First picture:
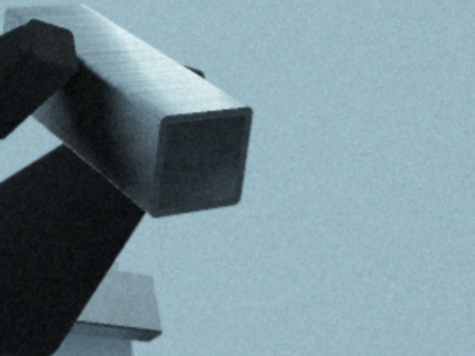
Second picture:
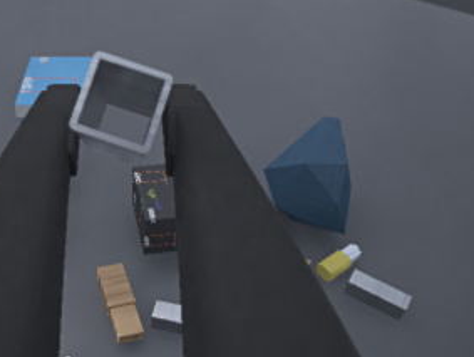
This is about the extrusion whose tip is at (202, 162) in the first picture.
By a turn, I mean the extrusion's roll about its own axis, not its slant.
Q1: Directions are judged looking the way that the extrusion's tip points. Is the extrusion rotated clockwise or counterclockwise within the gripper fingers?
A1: clockwise
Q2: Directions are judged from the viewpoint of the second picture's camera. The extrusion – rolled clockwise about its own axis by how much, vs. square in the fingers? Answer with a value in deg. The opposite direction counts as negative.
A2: 18.7
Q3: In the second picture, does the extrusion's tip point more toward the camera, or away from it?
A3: away
